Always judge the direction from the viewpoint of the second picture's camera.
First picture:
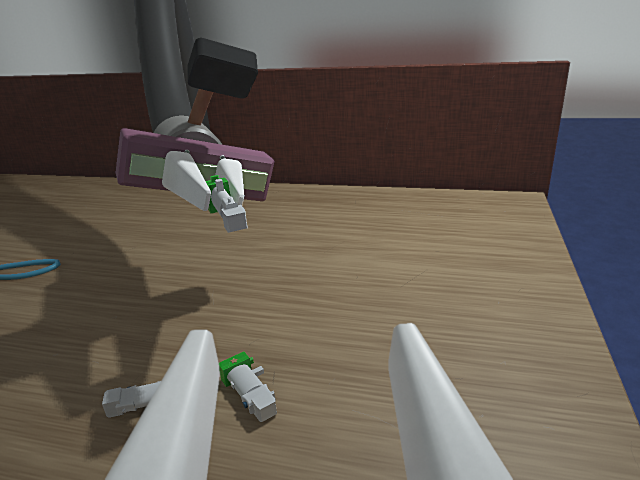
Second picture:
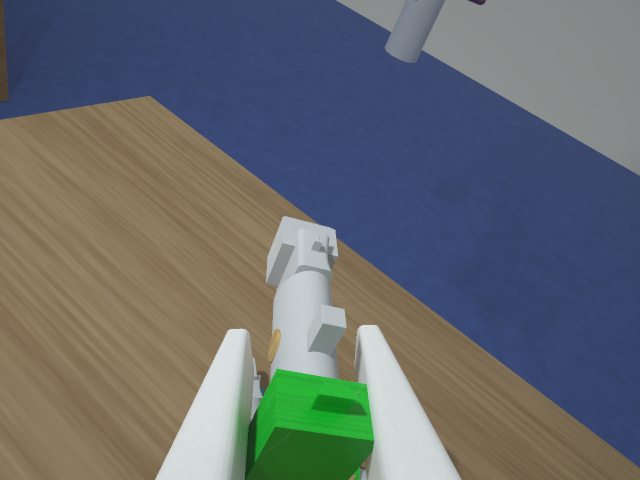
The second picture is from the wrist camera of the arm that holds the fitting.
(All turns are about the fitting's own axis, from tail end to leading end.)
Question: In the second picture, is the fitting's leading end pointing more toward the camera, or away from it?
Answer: away

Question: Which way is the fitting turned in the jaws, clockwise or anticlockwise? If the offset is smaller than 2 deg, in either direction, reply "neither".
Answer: clockwise
